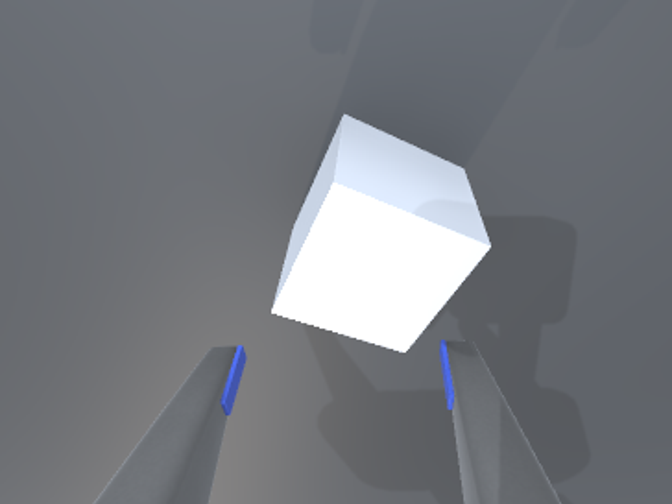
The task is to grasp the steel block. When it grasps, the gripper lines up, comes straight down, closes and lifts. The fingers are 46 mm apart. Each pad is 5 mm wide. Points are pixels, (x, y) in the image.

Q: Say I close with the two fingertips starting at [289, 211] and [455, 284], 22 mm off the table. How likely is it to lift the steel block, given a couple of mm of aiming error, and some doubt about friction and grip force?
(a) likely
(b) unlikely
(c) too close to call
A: a
